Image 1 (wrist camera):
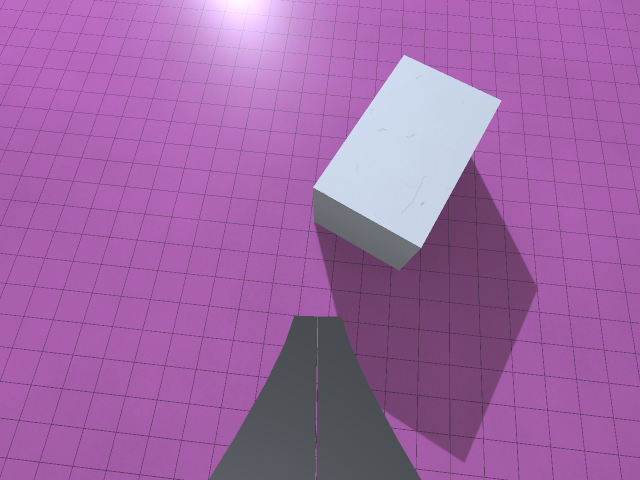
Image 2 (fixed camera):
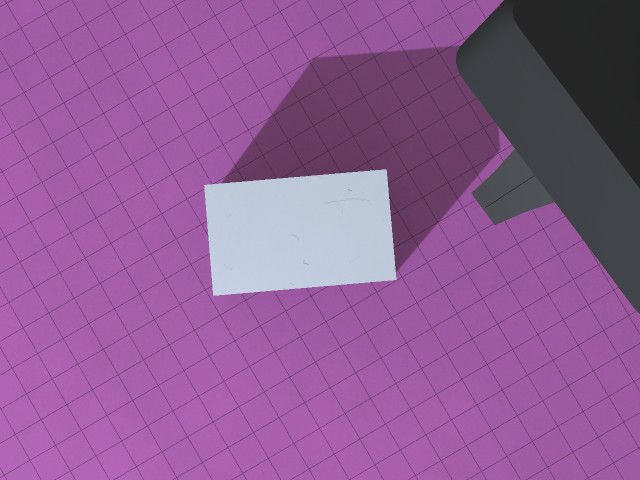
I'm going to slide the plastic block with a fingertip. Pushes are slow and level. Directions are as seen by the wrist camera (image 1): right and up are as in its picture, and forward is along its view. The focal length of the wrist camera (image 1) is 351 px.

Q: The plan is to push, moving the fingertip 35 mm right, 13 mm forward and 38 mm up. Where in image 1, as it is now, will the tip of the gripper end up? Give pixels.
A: [433, 199]

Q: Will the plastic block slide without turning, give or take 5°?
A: No

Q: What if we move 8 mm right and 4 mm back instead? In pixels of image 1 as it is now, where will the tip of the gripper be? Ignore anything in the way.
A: [347, 339]

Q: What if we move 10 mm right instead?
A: [356, 336]

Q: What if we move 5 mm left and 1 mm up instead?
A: [296, 329]

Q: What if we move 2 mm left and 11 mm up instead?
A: [308, 293]
